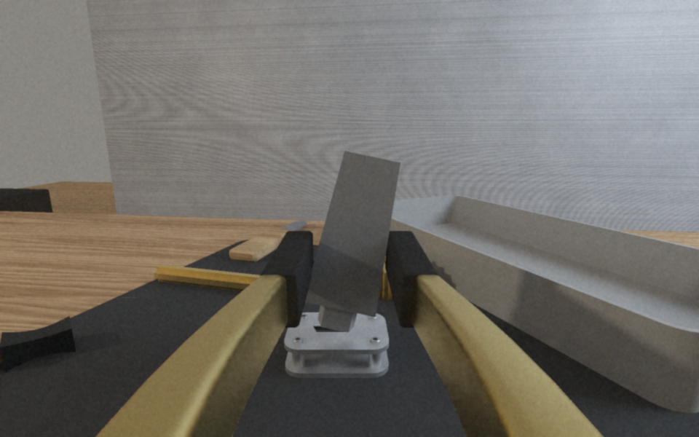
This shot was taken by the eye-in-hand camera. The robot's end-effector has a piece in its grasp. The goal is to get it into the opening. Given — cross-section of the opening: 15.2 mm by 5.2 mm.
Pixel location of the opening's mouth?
[330, 328]
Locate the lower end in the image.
[335, 326]
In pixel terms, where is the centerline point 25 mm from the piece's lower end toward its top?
[348, 266]
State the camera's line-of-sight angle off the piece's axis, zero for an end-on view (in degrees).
63
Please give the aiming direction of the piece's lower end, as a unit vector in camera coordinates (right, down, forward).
[-0.21, 0.96, 0.19]
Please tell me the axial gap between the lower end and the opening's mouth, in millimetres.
4.8
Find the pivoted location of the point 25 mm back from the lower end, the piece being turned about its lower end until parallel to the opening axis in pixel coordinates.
[334, 266]
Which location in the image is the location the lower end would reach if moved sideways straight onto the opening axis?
[330, 318]
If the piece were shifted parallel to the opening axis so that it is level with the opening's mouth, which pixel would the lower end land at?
[335, 338]
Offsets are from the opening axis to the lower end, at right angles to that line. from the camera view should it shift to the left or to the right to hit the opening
to the left
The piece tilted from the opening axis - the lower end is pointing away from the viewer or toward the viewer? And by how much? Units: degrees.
1 degree toward
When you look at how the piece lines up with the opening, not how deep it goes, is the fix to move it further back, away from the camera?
Yes
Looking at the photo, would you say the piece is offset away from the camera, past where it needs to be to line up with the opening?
No
